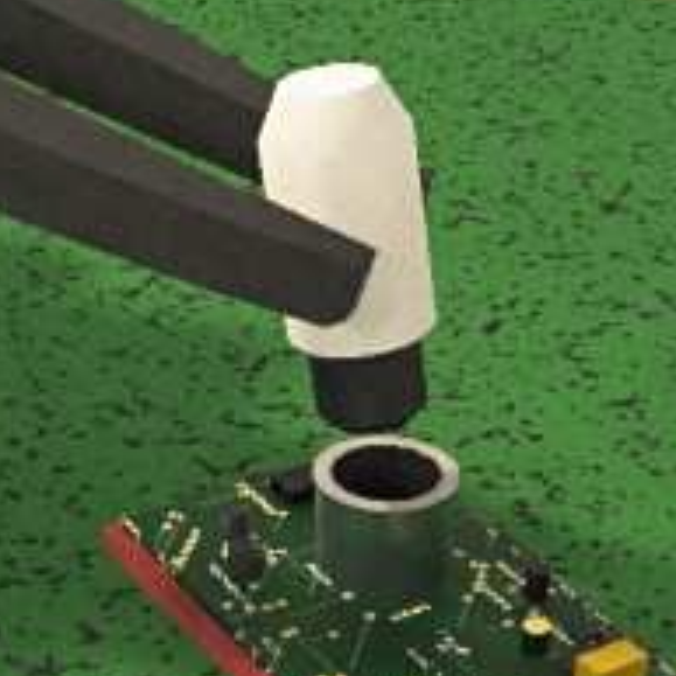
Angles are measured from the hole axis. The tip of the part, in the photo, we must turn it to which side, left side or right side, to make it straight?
left

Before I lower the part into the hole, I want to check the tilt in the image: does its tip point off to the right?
Yes

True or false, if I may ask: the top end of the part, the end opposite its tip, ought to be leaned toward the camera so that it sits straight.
True

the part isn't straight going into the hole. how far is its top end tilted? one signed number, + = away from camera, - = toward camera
+2°

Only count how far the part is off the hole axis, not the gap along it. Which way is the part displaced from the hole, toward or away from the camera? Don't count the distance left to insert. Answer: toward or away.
toward

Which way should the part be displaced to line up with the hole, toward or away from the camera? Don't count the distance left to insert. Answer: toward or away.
away

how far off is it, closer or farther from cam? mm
closer, 5 mm

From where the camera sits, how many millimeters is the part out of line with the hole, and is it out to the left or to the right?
2 mm, to the left

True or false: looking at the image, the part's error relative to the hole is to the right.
False

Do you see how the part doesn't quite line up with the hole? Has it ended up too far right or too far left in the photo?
It's ended up too far left.
